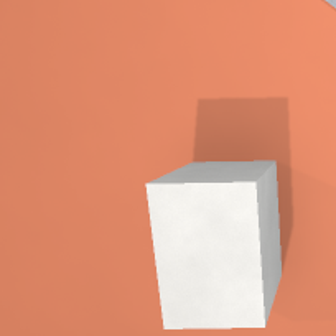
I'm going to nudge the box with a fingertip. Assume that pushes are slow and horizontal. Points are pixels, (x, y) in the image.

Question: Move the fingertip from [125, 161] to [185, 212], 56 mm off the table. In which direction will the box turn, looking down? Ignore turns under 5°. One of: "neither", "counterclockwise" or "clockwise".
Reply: clockwise
